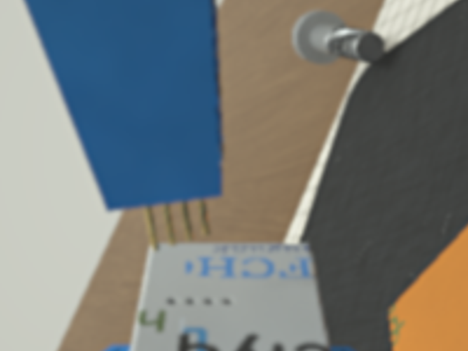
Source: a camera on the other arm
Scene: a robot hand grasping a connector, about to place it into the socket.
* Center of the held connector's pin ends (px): [181, 241]
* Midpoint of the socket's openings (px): [200, 301]
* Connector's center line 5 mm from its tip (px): [175, 208]
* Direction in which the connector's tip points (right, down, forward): [0.15, 0.94, 0.31]
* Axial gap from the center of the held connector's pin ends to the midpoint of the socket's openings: 7 mm
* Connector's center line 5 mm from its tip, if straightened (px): [180, 208]
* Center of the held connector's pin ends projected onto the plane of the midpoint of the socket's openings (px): [182, 290]
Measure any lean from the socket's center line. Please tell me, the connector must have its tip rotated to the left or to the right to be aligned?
To the left.
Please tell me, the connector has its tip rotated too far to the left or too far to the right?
Too far to the right.
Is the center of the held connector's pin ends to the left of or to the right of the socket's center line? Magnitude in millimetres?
2 mm left
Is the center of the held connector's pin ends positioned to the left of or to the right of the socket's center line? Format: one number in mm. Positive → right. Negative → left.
-2
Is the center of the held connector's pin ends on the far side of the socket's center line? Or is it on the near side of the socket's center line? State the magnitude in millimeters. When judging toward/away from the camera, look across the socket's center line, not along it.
3 mm to the far side
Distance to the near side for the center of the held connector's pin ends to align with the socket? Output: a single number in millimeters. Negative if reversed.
3
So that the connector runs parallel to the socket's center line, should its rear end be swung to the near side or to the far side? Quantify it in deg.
2° to the near side
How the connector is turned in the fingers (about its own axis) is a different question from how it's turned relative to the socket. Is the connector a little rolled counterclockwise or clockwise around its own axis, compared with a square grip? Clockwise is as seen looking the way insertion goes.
Counterclockwise
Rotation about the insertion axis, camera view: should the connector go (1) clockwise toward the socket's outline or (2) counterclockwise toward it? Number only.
1
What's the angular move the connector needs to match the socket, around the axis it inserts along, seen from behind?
23 degrees clockwise
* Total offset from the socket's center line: 4 mm
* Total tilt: 8°
